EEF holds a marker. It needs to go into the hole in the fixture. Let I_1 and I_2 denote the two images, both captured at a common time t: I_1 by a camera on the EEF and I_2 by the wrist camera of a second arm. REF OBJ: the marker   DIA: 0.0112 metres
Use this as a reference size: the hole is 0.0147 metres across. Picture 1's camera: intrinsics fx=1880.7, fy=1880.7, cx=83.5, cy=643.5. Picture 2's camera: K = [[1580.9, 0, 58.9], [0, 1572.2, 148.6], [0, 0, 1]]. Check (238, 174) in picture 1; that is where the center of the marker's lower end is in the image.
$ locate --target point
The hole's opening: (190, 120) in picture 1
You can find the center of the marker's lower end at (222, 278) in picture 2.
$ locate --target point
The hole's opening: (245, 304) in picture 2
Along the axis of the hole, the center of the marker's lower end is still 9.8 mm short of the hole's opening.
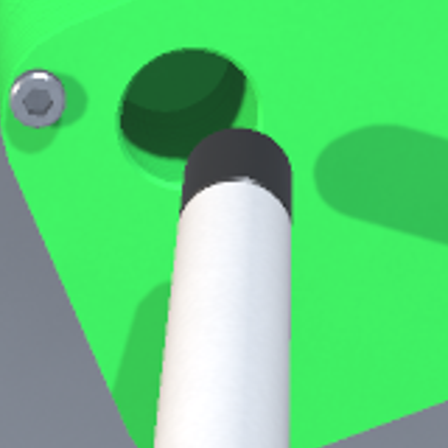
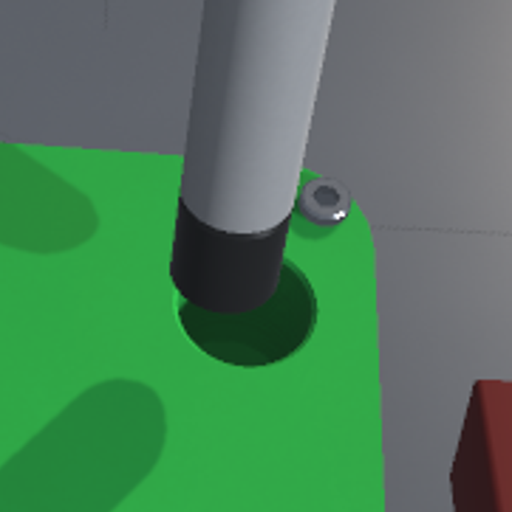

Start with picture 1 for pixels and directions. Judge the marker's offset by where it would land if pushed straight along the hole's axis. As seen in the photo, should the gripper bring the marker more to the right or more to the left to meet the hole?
It should bring it more to the left.

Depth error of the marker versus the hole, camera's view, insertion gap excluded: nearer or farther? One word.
farther

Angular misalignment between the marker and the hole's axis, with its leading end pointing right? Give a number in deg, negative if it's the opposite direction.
+9.9

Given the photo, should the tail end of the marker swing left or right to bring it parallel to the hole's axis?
Right

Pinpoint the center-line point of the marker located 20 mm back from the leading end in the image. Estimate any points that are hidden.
(232, 269)

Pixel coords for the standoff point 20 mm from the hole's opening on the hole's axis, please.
(214, 198)

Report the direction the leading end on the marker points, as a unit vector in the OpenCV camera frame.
[0.09, -0.64, 0.76]

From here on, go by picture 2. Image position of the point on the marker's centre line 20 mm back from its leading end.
(245, 139)

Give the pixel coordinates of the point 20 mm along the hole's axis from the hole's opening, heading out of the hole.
(266, 202)

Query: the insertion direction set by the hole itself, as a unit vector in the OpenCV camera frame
[-0.01, 0.59, 0.81]

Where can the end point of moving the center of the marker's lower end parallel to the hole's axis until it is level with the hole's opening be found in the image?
(214, 325)

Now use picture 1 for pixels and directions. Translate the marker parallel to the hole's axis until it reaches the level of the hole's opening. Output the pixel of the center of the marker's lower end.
(225, 137)

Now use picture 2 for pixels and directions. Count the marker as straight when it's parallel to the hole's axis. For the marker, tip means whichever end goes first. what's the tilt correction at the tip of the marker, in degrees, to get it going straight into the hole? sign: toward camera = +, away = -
-9.9°
